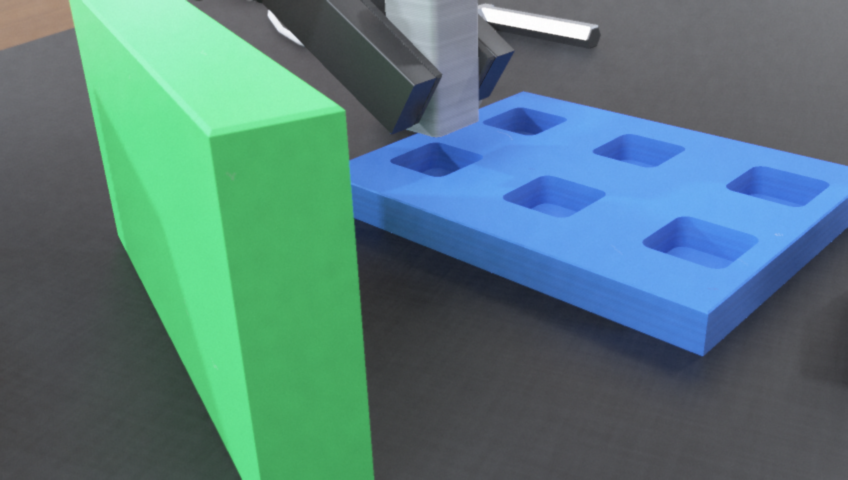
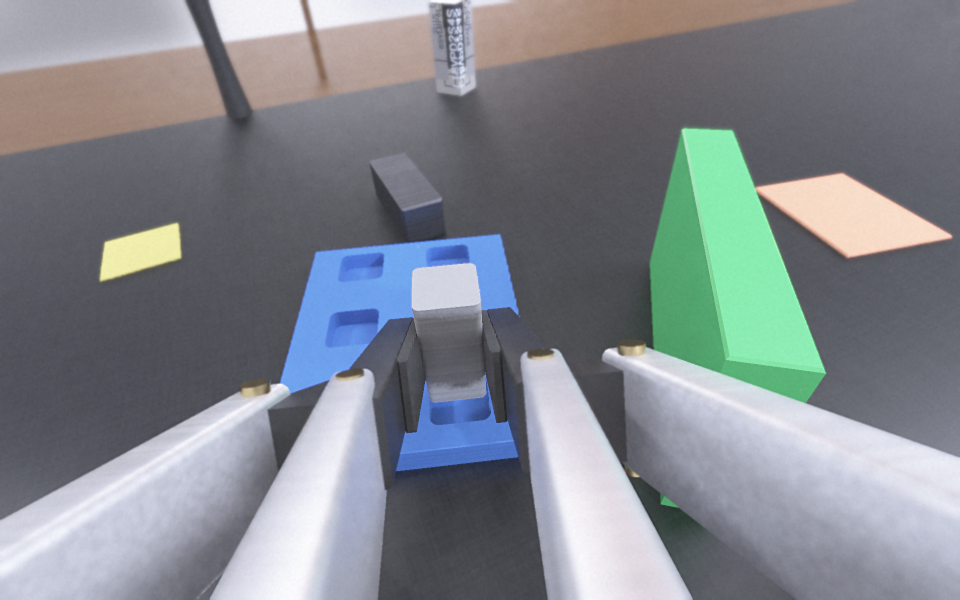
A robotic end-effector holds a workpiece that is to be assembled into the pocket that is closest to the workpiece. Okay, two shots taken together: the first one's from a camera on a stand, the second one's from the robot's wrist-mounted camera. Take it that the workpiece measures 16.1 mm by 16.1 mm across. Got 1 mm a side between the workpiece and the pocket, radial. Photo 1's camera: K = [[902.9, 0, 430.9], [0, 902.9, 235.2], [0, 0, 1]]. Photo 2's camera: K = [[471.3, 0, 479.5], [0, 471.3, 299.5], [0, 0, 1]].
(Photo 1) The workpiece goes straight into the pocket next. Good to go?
Yes. It's lined up and straight, so push it straight in.
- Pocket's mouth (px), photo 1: (436, 158)
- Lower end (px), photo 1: (435, 122)
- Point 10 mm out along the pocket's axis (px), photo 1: (435, 120)
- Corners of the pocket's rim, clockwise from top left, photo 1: (385, 161), (434, 140), (487, 156), (439, 178)
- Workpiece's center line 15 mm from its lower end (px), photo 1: (433, 62)
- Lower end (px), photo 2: (456, 377)
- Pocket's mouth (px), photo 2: (458, 397)
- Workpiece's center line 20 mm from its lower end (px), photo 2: (450, 329)
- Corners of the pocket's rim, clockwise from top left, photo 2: (428, 377), (485, 371), (491, 419), (429, 426)
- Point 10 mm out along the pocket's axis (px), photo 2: (456, 376)
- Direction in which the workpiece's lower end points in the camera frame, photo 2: [0.05, 0.75, 0.66]
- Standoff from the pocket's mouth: 9.5 mm
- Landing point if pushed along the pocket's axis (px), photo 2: (459, 397)
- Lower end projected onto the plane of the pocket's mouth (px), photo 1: (436, 158)
